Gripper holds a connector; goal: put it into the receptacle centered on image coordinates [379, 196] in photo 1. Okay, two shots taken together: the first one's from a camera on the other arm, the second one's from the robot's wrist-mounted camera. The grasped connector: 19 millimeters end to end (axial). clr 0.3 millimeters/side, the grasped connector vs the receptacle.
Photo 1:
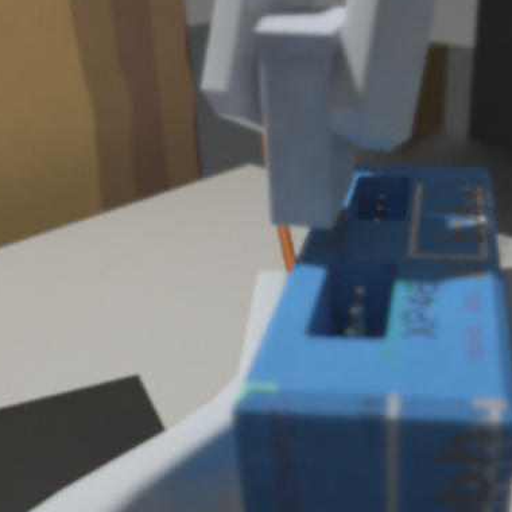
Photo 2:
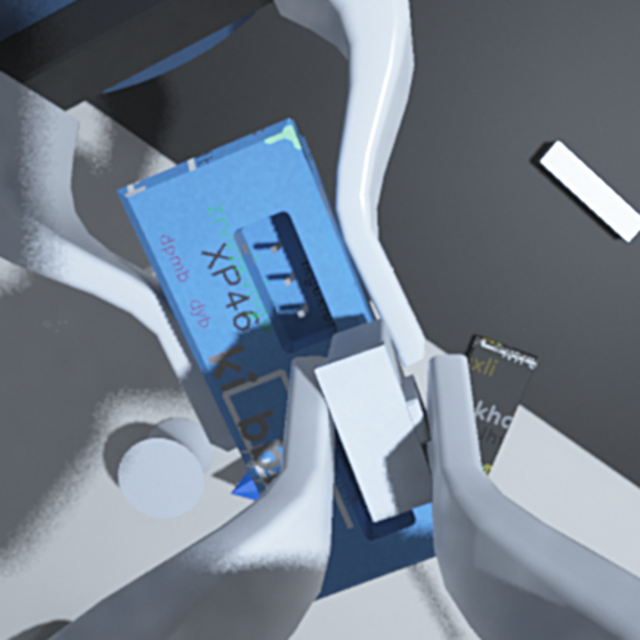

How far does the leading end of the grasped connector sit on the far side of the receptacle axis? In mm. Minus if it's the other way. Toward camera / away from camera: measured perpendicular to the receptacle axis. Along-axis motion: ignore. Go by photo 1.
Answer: -11
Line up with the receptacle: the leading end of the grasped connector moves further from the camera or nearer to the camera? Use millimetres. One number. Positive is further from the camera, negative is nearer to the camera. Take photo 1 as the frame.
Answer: 11
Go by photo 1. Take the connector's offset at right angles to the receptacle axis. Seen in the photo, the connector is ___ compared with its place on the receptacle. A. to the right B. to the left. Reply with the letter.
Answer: B
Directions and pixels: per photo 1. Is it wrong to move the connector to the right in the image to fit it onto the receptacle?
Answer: No
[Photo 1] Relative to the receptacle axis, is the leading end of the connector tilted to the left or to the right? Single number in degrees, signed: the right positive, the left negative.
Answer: -1
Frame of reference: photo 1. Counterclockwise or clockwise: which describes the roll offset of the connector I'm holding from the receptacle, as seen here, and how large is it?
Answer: Clockwise, 2°.
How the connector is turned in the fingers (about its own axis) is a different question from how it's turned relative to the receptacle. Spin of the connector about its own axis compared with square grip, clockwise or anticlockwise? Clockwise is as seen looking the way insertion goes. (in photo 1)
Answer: anticlockwise
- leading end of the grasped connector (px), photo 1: (315, 201)
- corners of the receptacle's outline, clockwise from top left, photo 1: (358, 175), (411, 176), (404, 221), (342, 219)
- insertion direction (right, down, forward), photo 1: [0.00, 0.87, 0.49]
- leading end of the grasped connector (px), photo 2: (379, 385)
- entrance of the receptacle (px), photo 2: (370, 480)
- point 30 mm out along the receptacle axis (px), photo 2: (371, 593)
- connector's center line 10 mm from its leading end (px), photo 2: (379, 409)
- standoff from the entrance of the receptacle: 4 mm
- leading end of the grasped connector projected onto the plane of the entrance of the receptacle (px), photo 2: (379, 377)
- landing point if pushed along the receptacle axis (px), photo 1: (316, 233)
